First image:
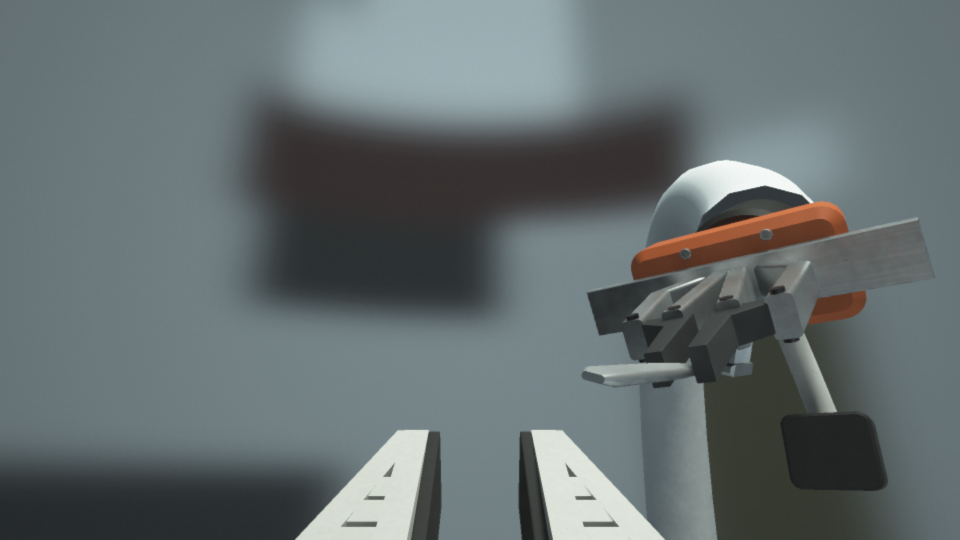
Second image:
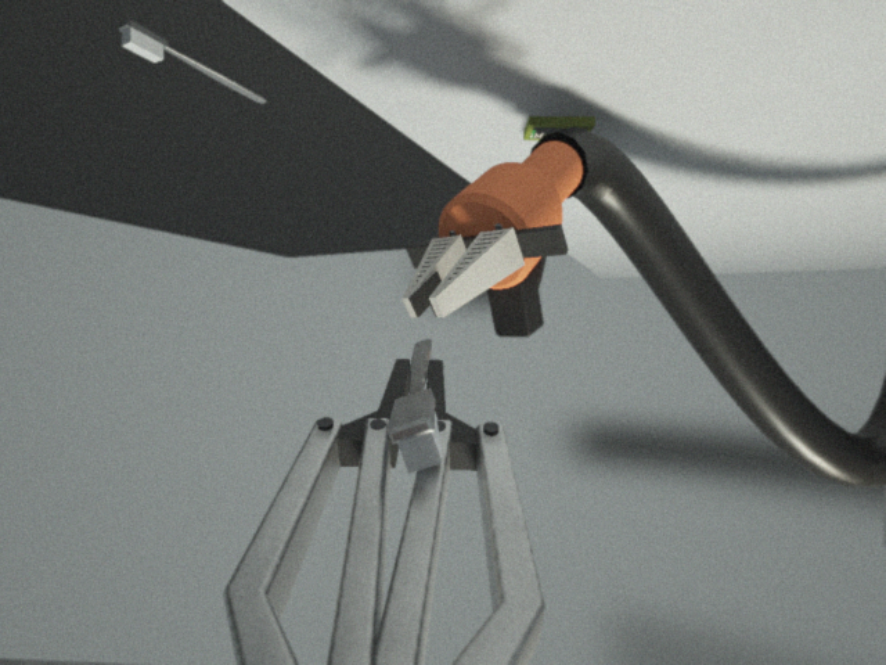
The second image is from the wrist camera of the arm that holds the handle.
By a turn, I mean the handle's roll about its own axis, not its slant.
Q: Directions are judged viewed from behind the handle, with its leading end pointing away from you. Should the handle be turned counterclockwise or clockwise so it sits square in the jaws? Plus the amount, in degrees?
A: 20° clockwise
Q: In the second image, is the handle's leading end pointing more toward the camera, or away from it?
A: Away
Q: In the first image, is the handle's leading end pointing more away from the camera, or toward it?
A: Toward
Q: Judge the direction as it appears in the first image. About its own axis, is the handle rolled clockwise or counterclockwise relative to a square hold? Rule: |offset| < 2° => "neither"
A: Clockwise
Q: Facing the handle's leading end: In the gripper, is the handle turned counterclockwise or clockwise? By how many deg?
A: 20° clockwise
